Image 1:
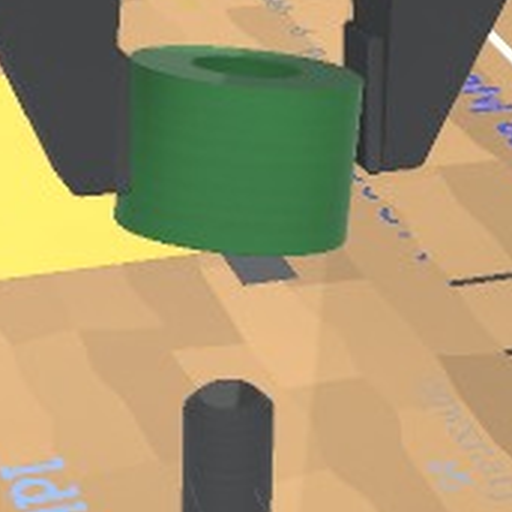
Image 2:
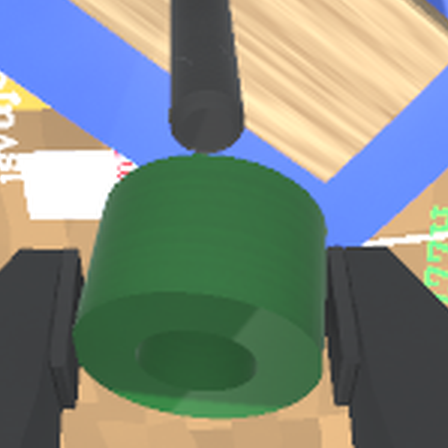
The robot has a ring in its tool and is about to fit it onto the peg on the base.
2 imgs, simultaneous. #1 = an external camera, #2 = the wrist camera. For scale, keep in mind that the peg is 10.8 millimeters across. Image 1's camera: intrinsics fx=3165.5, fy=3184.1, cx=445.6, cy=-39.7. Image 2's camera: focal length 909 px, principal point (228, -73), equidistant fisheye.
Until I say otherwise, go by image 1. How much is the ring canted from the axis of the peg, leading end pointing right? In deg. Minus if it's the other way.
-5
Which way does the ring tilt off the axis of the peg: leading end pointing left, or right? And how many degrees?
Left, 5°
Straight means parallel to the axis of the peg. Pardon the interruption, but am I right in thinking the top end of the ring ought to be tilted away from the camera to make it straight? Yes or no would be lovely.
No
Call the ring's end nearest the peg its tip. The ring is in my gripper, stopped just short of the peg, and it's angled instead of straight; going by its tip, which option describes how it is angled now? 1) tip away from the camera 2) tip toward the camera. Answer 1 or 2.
2
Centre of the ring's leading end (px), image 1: (230, 229)
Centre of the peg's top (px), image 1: (229, 393)
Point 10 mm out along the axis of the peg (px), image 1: (231, 318)
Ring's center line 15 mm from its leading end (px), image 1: (243, 101)
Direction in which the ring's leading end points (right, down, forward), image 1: [-0.11, 0.99, 0.12]
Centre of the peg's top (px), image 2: (207, 129)
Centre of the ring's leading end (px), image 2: (214, 228)
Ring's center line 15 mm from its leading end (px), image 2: (200, 331)
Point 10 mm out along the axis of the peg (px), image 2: (210, 170)
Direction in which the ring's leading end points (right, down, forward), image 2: [0.09, -0.53, 0.84]
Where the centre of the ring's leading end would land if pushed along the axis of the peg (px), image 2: (208, 135)
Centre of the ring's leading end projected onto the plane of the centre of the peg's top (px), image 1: (226, 389)
